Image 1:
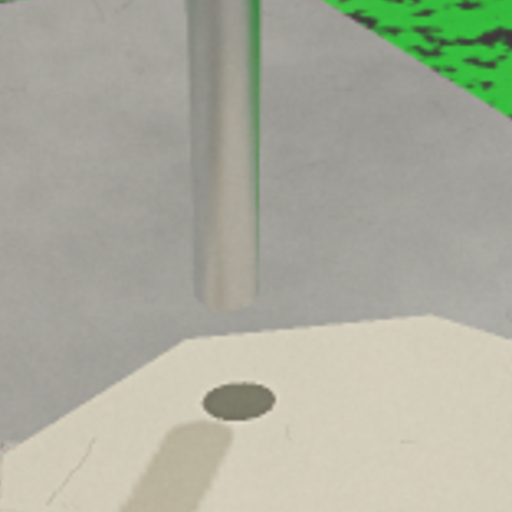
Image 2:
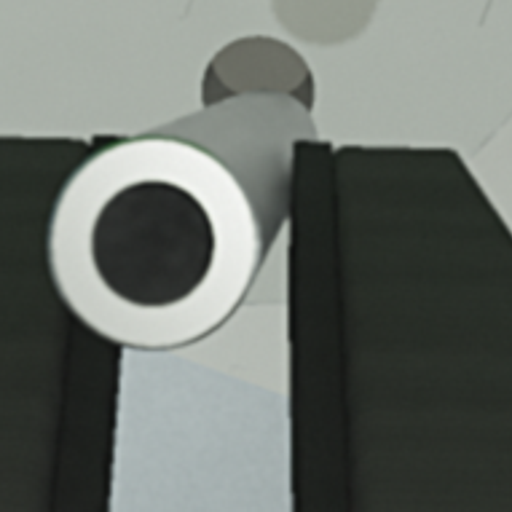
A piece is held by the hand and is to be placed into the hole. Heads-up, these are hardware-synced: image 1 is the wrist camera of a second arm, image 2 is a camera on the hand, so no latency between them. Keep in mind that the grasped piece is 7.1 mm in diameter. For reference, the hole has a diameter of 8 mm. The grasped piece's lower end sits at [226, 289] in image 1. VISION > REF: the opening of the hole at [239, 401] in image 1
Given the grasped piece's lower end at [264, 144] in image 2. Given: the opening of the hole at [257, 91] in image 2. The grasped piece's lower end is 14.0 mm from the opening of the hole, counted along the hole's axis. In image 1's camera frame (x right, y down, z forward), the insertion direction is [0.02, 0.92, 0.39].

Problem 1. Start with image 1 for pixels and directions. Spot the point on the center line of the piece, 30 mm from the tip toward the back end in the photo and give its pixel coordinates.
[224, 51]

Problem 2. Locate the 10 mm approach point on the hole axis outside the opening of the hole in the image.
[234, 321]

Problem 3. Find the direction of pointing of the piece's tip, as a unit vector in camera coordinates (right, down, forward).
[-0.04, 0.82, 0.58]

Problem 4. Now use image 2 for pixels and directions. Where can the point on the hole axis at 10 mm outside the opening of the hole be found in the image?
[254, 127]

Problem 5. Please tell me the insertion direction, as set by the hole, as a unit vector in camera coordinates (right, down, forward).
[0.02, -0.08, 1.00]

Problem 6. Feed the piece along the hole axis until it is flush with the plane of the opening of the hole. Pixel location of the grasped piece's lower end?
[267, 92]

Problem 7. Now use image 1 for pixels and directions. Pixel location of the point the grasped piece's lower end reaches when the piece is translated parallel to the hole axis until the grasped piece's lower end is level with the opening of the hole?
[232, 401]

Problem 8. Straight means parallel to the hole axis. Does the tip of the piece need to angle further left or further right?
Further right

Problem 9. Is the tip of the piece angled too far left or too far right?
Too far left

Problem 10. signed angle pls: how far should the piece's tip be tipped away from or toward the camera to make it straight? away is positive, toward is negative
-12°

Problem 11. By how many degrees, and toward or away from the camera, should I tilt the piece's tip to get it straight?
12 degrees, toward the camera.

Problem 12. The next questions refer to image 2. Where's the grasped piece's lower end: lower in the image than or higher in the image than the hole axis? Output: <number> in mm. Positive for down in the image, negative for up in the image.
0
